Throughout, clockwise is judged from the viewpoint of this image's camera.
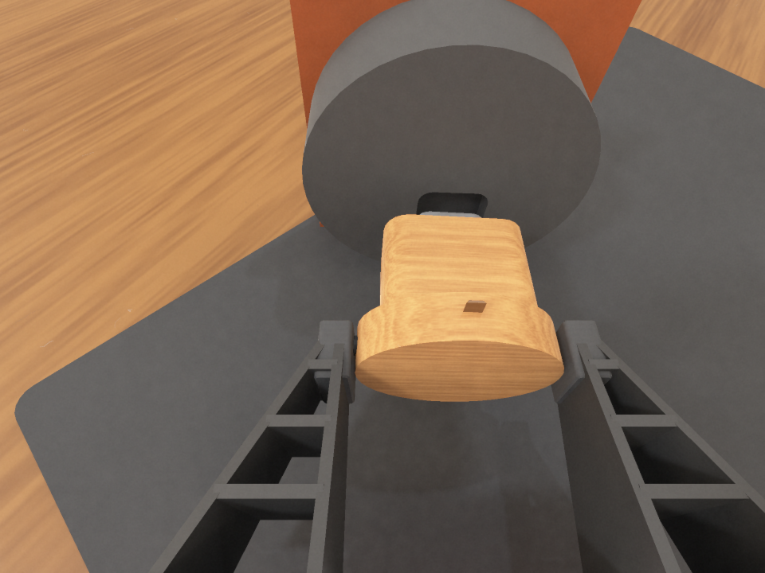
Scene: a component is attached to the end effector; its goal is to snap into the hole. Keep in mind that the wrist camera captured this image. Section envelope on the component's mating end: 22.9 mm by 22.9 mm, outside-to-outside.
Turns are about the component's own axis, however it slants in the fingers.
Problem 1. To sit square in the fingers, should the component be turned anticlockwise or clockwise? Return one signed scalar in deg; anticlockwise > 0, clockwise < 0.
4.0
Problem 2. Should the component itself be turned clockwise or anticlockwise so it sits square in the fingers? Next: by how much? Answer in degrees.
4.0 degrees anticlockwise
